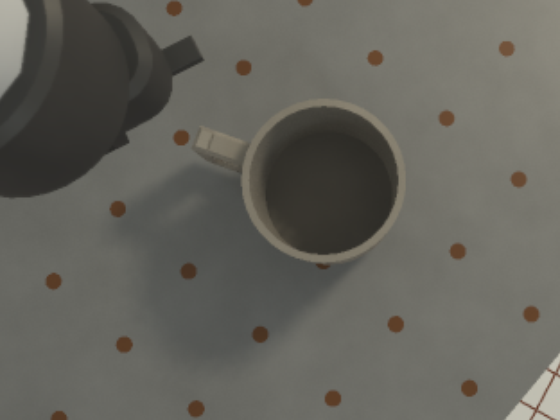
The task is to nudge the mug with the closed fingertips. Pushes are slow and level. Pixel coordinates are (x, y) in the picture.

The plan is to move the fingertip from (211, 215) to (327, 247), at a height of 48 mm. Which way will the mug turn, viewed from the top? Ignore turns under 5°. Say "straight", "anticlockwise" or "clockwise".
anticlockwise
